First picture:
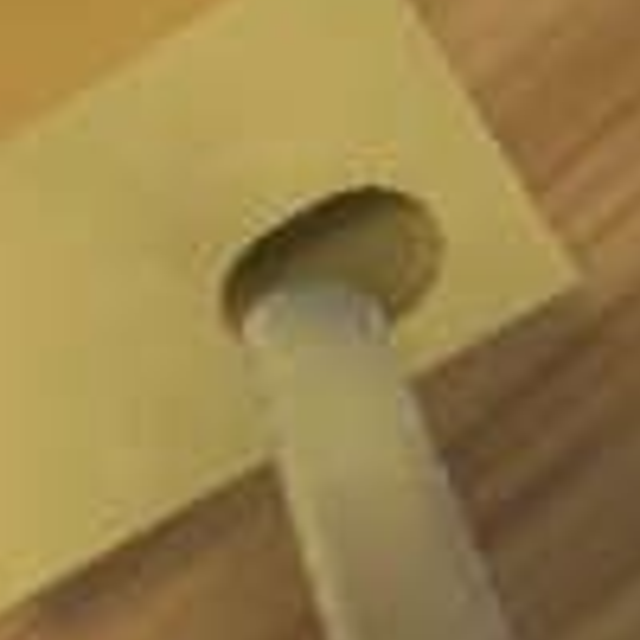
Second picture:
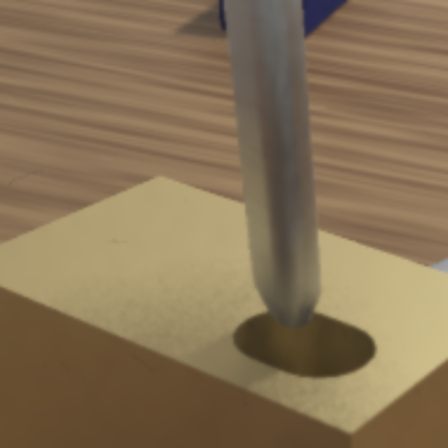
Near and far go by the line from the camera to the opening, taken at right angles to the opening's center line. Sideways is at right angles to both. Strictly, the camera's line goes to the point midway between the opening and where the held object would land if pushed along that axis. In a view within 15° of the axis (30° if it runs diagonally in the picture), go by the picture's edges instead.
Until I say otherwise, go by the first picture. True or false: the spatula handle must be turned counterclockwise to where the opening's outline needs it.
True
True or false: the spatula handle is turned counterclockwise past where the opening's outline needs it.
False
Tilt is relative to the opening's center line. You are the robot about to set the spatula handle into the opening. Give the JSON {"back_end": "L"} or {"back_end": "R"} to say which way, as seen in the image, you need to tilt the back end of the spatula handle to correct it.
{"back_end": "R"}
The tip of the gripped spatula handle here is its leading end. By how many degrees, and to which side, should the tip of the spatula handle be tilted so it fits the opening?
4° to the left
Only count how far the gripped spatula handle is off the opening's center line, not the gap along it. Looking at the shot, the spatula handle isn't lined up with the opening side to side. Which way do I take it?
Right
